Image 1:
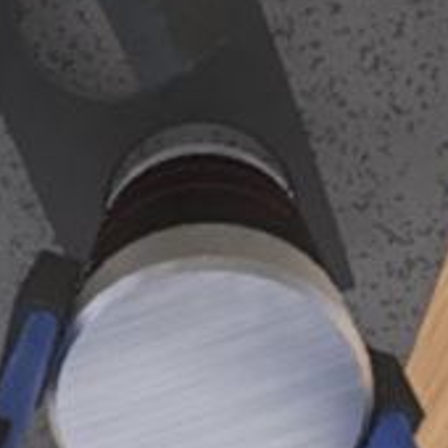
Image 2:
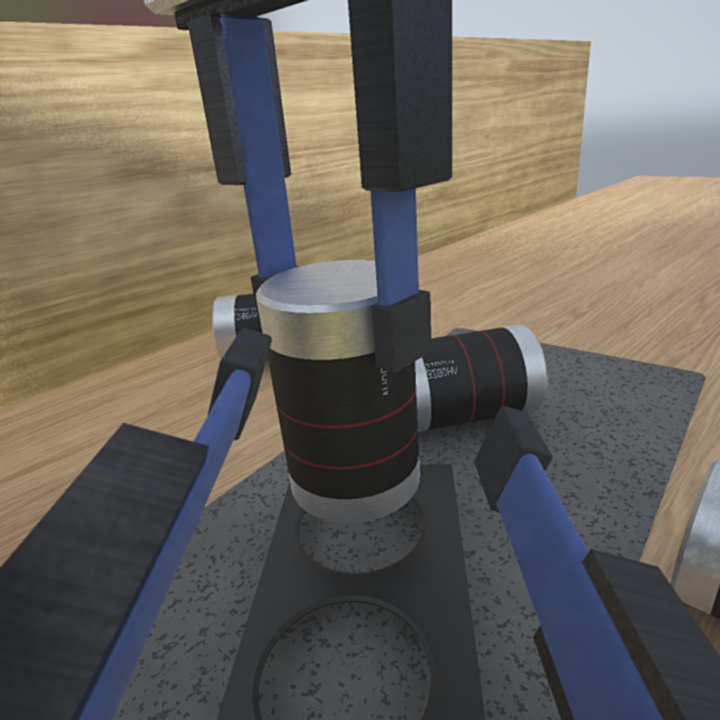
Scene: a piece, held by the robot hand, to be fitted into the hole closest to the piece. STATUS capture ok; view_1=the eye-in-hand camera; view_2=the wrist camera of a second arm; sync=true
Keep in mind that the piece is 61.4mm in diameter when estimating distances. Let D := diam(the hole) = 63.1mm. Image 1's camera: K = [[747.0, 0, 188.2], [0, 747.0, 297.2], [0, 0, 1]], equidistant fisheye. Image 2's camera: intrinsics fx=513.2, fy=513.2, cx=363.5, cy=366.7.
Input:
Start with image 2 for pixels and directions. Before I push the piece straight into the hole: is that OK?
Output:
Yes. It's lined up and straight, so push it straight in.
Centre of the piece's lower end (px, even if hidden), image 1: (202, 240)
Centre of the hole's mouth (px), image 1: (200, 215)
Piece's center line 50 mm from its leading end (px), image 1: (205, 307)
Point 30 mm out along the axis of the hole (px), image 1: (202, 245)
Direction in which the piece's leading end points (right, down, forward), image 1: [0.00, -0.39, 0.92]
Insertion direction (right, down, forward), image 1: [0.00, -0.40, 0.92]
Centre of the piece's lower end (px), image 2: (355, 480)
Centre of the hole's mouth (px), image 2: (360, 520)
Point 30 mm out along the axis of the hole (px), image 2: (354, 472)
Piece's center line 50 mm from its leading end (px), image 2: (345, 389)
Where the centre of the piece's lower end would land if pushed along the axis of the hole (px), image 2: (360, 520)
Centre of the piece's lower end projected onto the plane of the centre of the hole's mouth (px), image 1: (200, 216)
